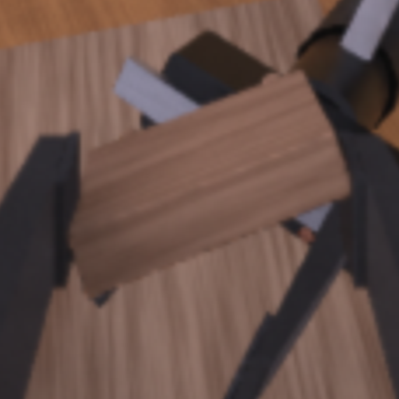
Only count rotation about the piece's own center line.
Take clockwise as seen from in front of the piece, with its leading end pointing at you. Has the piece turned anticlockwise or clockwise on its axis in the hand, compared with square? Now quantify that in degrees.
Clockwise, 19.6°
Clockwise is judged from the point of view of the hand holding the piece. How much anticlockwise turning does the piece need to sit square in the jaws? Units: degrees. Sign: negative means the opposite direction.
-19.6
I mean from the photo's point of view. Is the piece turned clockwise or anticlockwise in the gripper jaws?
Anticlockwise
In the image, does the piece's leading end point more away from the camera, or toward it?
Away
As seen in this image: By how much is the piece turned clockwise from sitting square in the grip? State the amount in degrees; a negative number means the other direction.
-19.6
